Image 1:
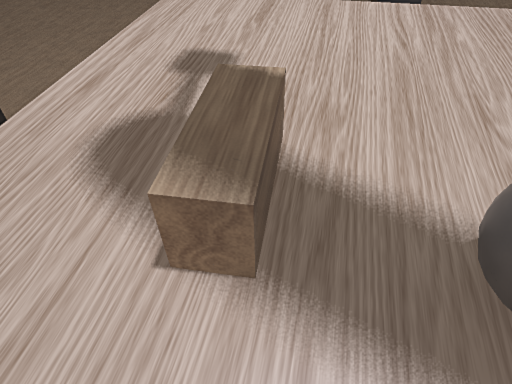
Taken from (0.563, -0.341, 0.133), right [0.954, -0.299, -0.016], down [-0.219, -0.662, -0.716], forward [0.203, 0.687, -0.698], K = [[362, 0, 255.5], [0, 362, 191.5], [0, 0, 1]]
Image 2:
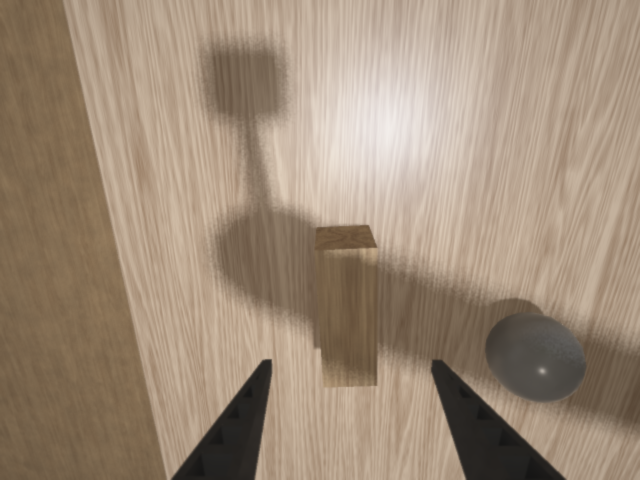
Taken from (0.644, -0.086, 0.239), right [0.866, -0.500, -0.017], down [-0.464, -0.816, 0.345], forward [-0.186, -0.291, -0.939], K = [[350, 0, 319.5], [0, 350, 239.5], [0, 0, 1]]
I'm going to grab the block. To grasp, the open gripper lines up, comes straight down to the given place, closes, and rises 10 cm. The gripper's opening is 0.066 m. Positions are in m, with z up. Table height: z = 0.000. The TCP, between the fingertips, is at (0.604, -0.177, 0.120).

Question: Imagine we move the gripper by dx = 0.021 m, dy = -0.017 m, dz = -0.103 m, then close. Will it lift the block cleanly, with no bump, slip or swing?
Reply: No.

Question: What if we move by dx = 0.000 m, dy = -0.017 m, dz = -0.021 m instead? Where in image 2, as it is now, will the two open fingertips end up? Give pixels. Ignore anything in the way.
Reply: (297, 361) and (433, 361)

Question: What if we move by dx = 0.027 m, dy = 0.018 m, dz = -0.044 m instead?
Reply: (311, 259) and (442, 259)

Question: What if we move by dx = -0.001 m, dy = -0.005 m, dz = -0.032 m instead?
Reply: (285, 329) and (416, 329)
